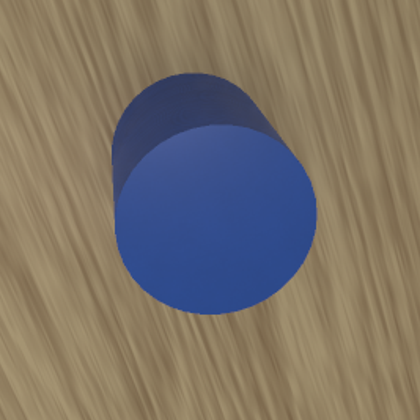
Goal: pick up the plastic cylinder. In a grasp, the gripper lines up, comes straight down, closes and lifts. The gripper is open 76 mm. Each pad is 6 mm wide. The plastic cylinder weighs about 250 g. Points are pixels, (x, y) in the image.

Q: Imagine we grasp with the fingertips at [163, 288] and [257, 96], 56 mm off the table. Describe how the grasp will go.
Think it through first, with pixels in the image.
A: Way in: clear.
The fingers overlap it by 33 mm from their tips.
Width at the pads: 62 mm
Once gripped, the pads press on it head-on.
Weight: about 250 g
Center of mass: [200, 183], 3 mm horizontally from the middle of where it's gripped
The pads can hold that.
Answer: It's held firmly, and lifts cleanly.
